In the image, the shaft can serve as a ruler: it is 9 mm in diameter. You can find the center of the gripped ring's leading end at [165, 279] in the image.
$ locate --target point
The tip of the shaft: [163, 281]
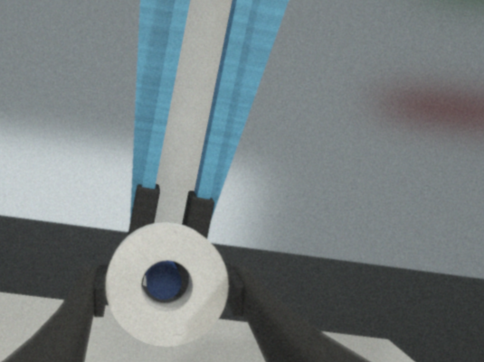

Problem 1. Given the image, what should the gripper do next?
It's lined up and straight, so guide it straight on.
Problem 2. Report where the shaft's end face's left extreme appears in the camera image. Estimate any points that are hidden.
[146, 281]
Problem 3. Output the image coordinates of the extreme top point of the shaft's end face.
[163, 264]
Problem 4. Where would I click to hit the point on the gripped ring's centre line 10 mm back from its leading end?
[166, 285]
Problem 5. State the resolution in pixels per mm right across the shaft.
3.9
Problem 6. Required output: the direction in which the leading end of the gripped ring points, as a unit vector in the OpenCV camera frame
[-0.02, -0.04, 1.00]
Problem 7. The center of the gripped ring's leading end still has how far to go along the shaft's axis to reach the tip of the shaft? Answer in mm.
Can't tell exactly when looking along the axis: roughly 0 to 8 mm. A look from the side would settle it.
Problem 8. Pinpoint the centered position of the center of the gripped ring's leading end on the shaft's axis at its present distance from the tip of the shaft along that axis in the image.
[163, 281]
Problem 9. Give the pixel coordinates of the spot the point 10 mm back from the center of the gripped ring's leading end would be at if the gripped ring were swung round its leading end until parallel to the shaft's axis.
[166, 284]
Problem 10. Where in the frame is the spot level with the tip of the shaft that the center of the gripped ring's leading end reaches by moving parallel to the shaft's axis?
[165, 279]
